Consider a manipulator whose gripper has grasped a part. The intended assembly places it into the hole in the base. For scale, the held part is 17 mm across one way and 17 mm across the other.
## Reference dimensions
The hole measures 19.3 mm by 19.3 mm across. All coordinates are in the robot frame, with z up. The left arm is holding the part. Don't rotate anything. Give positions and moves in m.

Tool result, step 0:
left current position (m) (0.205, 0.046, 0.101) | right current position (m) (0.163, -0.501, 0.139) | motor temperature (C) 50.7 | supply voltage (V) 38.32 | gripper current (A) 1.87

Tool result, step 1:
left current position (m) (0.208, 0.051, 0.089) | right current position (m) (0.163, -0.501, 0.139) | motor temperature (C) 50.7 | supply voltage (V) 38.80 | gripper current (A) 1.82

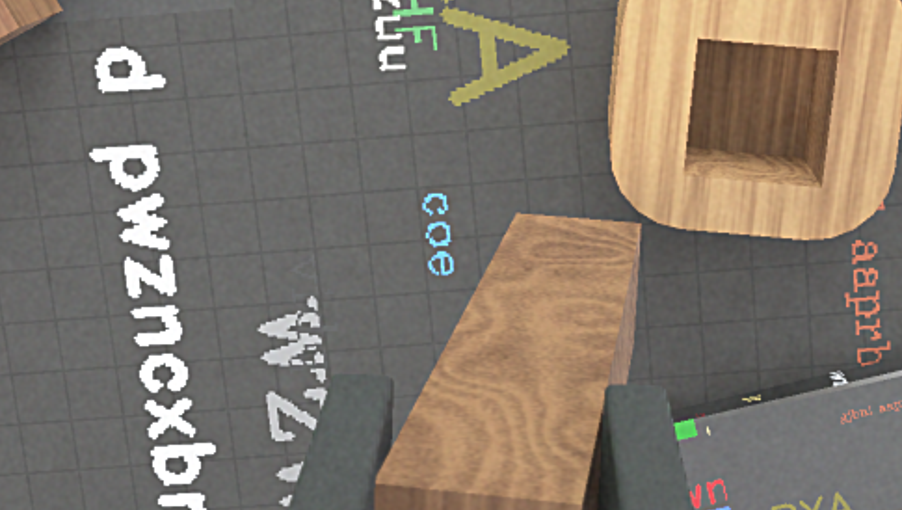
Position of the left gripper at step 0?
(0.205, 0.046, 0.101)
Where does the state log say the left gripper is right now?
(0.208, 0.051, 0.089)
